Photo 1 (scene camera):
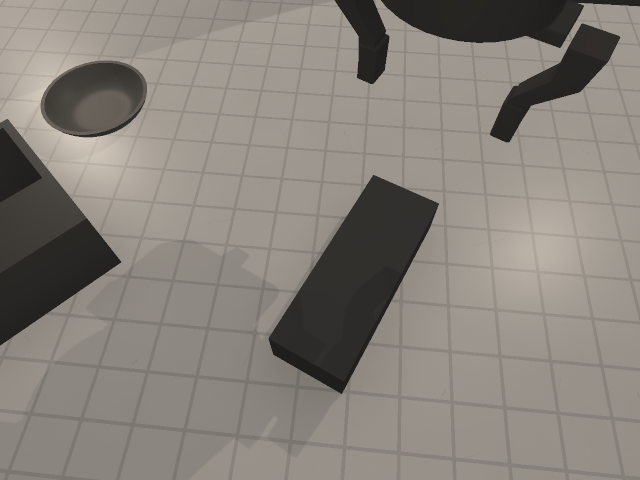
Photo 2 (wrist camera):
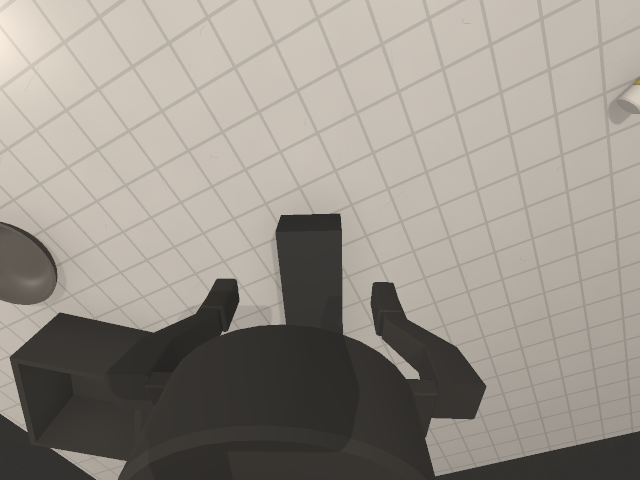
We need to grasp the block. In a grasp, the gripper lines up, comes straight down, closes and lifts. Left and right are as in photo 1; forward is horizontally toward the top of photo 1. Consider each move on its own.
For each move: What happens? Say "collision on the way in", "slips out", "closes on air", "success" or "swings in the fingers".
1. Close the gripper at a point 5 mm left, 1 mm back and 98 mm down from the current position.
success
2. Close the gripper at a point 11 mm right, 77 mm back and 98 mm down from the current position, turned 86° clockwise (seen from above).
closes on air
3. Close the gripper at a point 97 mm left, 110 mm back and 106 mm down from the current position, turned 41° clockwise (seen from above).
slips out
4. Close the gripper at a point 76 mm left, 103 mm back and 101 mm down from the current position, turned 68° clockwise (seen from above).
collision on the way in
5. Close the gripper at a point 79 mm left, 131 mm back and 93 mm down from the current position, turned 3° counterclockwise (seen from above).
closes on air
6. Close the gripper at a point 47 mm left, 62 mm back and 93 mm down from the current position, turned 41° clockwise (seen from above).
collision on the way in
